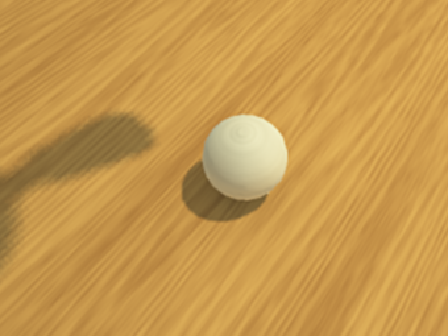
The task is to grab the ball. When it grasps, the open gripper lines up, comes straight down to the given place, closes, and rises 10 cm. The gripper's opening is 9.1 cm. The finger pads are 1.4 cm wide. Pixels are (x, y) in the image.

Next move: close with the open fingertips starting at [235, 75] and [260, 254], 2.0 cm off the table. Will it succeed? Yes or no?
Yes
